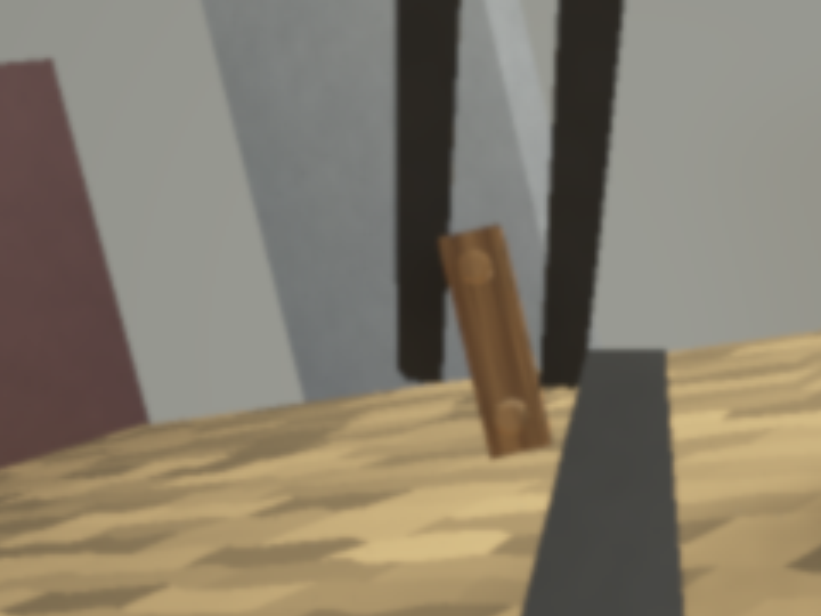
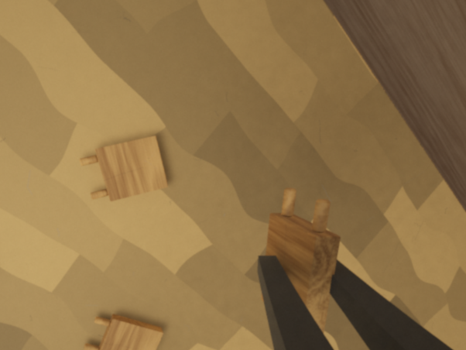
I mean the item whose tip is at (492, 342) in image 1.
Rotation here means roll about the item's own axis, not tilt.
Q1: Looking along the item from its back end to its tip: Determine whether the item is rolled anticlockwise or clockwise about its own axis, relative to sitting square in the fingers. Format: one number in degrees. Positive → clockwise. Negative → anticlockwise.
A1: 16
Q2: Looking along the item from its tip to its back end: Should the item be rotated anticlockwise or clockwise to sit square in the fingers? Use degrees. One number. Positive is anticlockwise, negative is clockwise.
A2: -16
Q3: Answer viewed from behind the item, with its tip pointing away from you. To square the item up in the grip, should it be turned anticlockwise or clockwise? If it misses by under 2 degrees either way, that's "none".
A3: anticlockwise
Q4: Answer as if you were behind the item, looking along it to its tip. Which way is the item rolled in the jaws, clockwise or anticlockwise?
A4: clockwise
